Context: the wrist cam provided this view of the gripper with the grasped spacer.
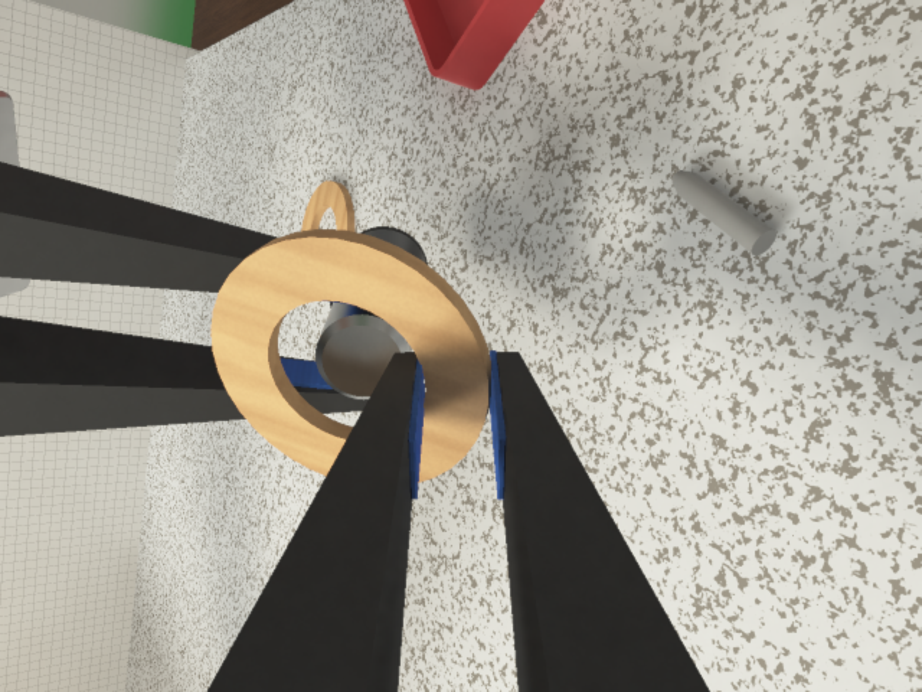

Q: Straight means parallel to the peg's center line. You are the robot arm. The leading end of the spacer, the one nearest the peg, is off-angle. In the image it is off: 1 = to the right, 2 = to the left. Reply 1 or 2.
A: 1

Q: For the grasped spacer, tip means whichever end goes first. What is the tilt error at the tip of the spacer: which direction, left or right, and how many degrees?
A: Right, 13°

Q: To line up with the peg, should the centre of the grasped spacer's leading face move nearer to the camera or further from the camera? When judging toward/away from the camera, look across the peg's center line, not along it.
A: further

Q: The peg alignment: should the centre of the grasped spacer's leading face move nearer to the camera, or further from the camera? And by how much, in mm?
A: further, 9.0 mm

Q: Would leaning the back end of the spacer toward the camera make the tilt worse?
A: No

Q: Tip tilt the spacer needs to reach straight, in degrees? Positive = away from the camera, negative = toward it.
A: +10°
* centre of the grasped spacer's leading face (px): (353,363)
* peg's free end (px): (362,362)
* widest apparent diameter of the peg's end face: 80 px
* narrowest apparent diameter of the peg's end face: 70 px
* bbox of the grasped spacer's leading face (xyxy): [223, 228, 492, 473]
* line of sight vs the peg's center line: 28°
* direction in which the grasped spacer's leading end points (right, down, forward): [0.24, -0.51, 0.83]
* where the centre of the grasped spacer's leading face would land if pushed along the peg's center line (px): (362,328)
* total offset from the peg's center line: 9.2 mm
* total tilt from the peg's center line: 17°
